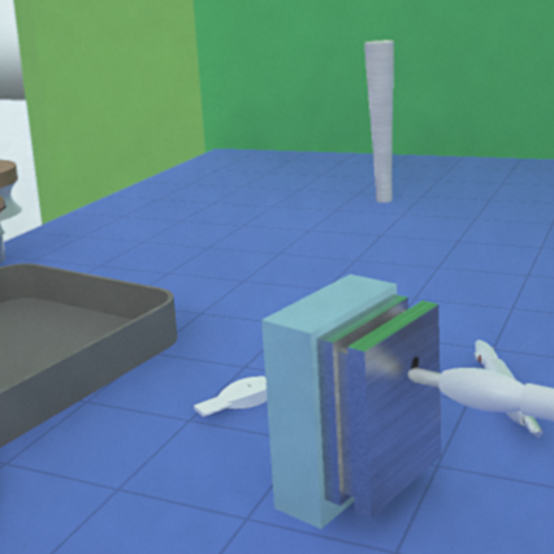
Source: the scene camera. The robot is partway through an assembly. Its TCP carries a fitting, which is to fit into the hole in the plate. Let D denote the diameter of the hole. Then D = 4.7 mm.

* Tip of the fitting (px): (410,373)
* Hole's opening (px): (415,364)
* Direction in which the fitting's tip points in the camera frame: [-0.79, -0.06, 0.61]
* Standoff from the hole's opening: 2 mm
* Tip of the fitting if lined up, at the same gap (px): (420,365)
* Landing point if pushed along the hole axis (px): (405,372)

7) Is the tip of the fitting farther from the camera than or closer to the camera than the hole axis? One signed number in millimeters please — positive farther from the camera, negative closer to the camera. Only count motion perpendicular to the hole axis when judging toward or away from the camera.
-5

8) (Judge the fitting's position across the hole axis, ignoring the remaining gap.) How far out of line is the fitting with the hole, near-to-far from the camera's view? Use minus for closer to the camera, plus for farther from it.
-5 mm

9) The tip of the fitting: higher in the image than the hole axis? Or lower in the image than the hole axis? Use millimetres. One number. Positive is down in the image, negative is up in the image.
3

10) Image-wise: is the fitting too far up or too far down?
Too far down

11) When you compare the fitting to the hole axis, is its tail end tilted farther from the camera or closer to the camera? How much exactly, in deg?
1° farther

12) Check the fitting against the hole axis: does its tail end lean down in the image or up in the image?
Up

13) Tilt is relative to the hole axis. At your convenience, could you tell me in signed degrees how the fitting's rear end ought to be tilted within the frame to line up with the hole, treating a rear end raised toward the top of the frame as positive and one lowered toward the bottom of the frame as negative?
-3°
